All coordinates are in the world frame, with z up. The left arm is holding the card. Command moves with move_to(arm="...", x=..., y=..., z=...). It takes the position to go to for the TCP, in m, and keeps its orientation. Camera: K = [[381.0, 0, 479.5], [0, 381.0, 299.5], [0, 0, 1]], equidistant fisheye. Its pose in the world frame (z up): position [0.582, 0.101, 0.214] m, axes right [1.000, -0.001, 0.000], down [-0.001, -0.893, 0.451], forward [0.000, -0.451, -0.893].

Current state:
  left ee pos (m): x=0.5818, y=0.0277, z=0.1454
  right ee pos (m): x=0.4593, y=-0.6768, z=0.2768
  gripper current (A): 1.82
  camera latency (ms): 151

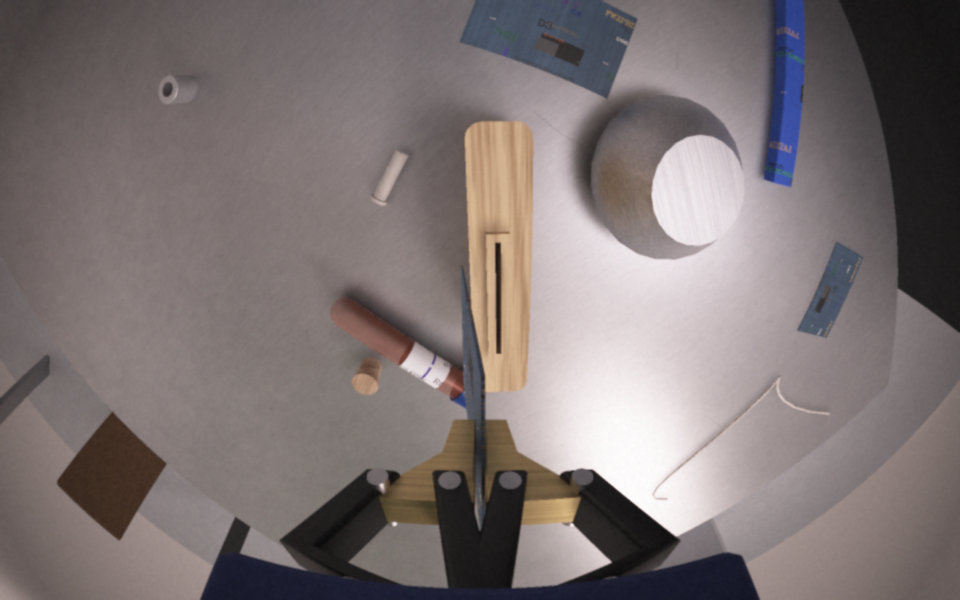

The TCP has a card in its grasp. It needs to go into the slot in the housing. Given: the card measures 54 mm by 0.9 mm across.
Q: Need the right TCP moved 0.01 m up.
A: move_to(arm="right", x=0.4593, y=-0.6768, z=0.2868)
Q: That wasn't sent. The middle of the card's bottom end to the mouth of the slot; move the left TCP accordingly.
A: move_to(arm="left", x=0.5970, y=0.0328, z=0.1315)
